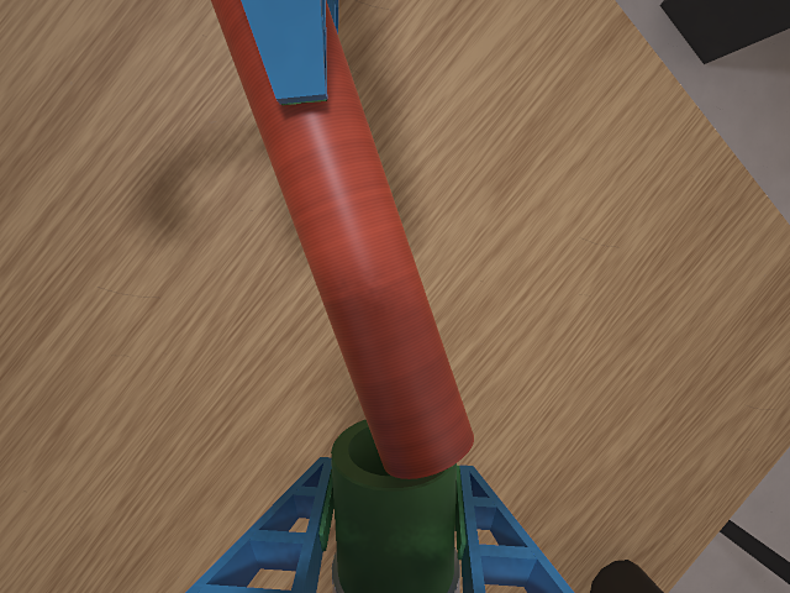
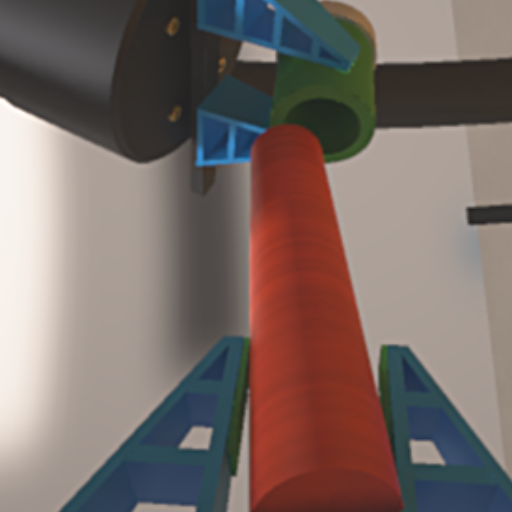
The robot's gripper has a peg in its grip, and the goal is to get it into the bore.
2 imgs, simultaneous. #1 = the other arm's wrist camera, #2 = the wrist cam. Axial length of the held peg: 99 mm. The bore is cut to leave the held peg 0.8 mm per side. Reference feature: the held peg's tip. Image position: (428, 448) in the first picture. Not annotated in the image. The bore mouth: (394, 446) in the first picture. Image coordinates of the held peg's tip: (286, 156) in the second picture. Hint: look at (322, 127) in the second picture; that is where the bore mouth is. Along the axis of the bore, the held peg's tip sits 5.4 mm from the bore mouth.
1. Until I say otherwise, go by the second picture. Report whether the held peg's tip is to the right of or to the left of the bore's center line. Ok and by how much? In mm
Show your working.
Leading end at (286, 156), bore at (322, 127)
Gap along the axis ≈ 5.4 mm
Pushed straight in, it lands at (287, 143)
Its miss has a component of 33.0 px to the left
Scale that way ≈ 3.57 px/mm
Offset = 33.0 / 3.57 = 9.2 mm
So: left, 9.2 mm
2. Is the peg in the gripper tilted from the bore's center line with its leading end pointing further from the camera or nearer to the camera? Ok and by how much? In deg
further, 18°
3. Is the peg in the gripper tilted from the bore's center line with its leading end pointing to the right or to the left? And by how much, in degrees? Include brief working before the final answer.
Leading end at (286, 156)
50 mm back along its center line: (299, 273)
If it were straight, that would be at (267, 324)
The difference has a component of 28.1 px to the right
At about 4.82 px/mm, that's 28.1 / 4.82 = 5.8 mm
Its rear end leans asin(5.8 / 50) = 7° that way, so its leading end points to the left
So: left, 7°
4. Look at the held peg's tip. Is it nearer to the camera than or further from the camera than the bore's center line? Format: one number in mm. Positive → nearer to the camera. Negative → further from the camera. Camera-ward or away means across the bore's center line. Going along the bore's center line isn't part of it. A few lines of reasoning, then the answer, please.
The second picture: leading end at (286, 156), bore at (322, 127)
The first picture: leading end at (428, 448), bore at (394, 446)
Let g be the gap along the axis, d the offset away from the second picture's camera, and s the offset to the right in the second picture
s ≈ -9.2 mm
In the second picture it looks 8.6 mm out along the axis: 0.68 g + 0.73 d + 0.03 s = 8.6
In the first picture it looks 7.2 mm across the axis (right is positive): 1.0 d - 0.01 s = 7.2
Solving: g = 5.4 mm, d = 7.1 mm
So: -7.1
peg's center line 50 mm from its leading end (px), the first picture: (347, 219)
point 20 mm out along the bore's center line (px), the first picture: (392, 366)
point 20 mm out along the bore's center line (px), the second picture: (319, 181)
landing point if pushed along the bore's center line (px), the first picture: (428, 470)
